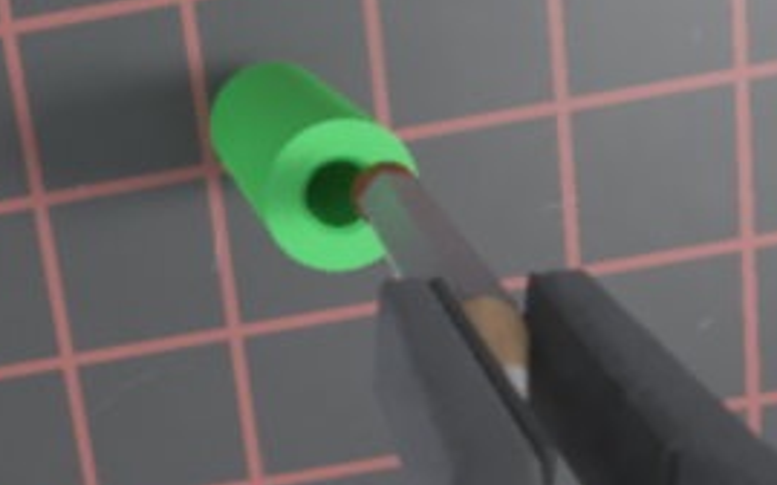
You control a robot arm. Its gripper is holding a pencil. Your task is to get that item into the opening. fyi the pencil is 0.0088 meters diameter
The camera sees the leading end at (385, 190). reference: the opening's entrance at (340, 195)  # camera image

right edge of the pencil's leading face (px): (410, 191)
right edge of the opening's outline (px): (375, 195)
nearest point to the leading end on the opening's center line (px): (349, 204)
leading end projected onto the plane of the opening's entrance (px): (375, 182)
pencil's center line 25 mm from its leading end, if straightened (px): (437, 238)
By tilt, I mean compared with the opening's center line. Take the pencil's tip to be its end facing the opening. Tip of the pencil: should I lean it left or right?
Left.
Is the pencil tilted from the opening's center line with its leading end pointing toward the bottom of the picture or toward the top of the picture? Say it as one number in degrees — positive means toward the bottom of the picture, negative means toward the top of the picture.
2
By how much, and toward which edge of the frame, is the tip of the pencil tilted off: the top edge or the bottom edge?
2° toward the bottom edge
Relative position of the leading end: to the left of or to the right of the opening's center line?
right
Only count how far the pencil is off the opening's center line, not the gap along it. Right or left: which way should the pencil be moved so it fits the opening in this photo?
left
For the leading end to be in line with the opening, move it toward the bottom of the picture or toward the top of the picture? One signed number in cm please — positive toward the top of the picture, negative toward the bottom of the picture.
-0.2
